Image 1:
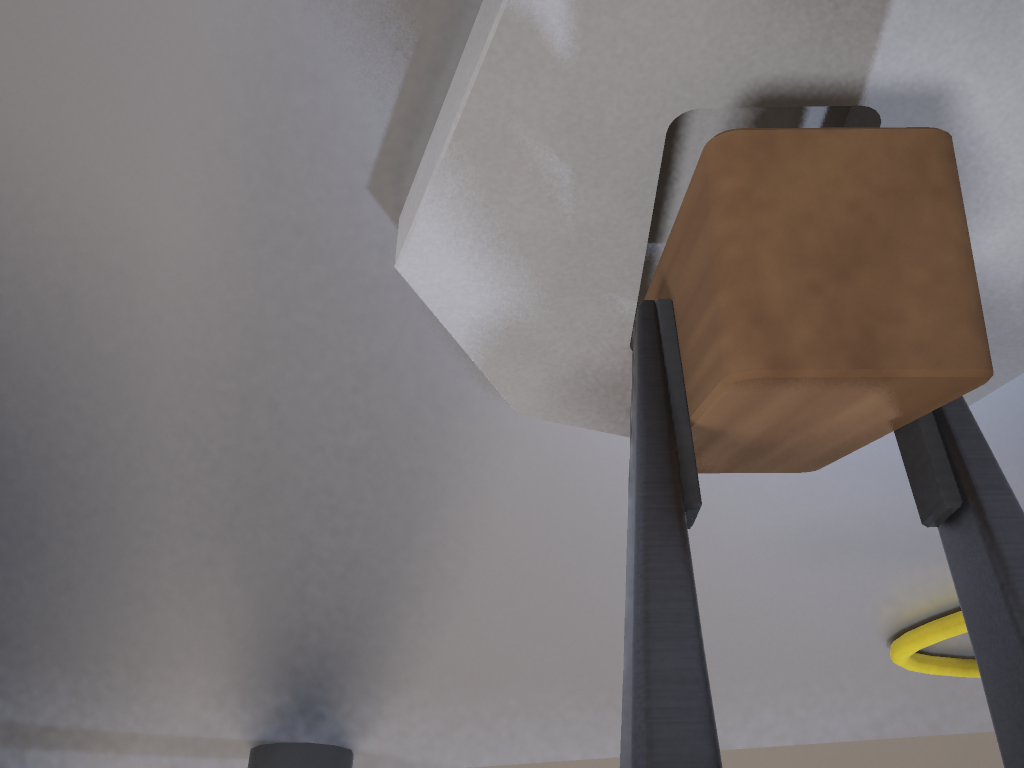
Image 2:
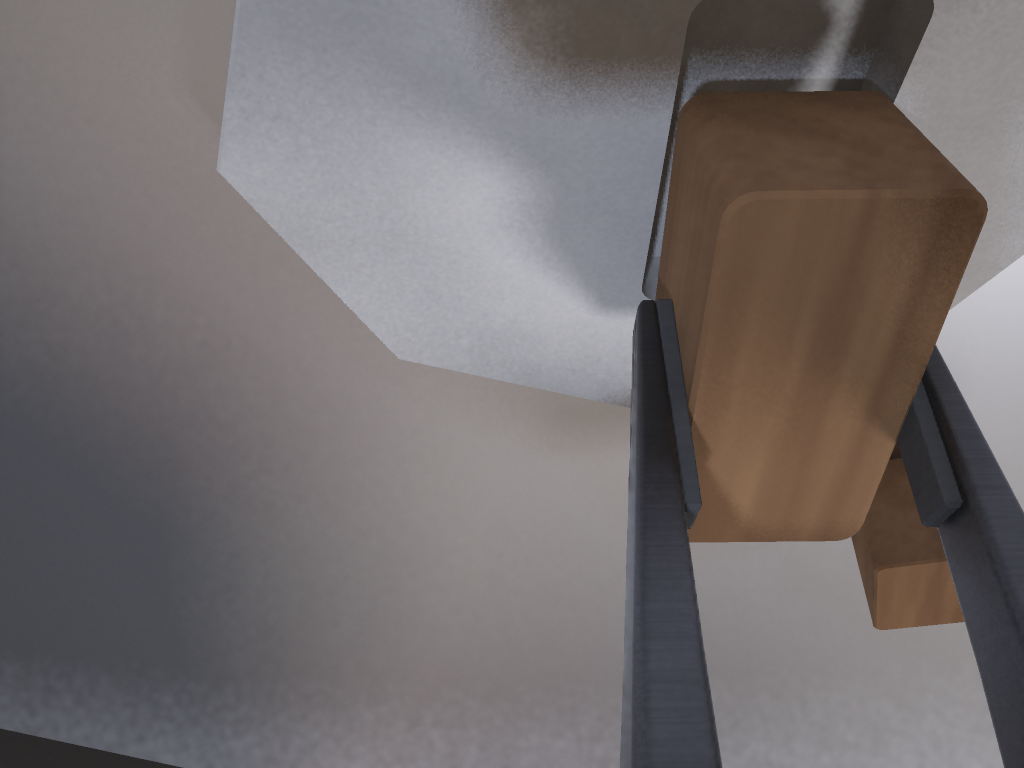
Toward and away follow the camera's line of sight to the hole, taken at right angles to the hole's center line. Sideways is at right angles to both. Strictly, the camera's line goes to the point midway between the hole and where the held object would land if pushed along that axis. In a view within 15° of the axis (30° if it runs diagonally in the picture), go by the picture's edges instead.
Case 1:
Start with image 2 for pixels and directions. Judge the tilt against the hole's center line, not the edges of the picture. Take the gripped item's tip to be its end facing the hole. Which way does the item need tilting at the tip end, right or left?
Right
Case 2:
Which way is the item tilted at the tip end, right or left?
Left
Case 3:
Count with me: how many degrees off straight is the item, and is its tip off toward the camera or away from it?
16 degrees, away from the camera.
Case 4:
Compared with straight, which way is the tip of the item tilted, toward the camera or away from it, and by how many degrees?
Away from the camera, 16°
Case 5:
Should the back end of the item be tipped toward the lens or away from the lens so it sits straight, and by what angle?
Away from the lens, 16°
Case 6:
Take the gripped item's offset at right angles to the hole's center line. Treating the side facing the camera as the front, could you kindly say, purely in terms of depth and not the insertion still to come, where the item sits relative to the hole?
Behind it
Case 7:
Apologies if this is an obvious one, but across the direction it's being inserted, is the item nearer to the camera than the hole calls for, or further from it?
further
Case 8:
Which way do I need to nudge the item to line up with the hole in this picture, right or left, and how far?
Right, 4 mm
